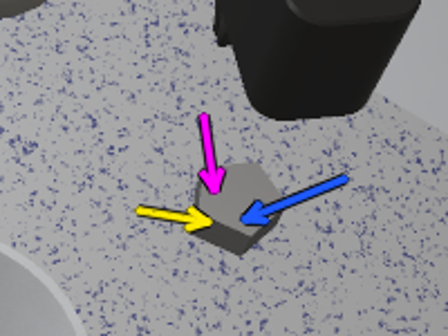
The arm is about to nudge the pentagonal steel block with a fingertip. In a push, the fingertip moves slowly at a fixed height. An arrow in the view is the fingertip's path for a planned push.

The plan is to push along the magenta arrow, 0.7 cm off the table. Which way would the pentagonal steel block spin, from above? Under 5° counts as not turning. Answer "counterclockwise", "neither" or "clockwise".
counterclockwise
